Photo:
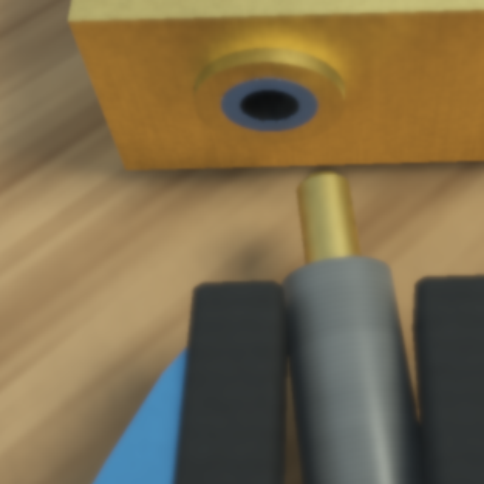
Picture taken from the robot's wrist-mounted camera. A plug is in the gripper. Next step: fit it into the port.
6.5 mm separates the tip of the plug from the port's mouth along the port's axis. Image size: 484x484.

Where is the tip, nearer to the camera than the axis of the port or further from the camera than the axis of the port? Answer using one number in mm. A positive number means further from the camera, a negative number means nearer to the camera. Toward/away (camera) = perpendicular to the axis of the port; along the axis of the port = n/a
+4.1
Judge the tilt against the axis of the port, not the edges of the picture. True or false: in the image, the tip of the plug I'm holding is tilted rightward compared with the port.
False
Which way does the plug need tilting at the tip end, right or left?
Right
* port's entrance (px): [269, 105]
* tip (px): [321, 180]
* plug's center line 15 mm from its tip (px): [342, 320]
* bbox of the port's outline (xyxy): [239, 89, 299, 121]
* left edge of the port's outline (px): [239, 105]
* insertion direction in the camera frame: [-0.02, -0.79, 0.61]
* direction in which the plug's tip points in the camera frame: [-0.14, -0.79, 0.60]
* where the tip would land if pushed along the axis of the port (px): [321, 127]
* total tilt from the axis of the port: 7°
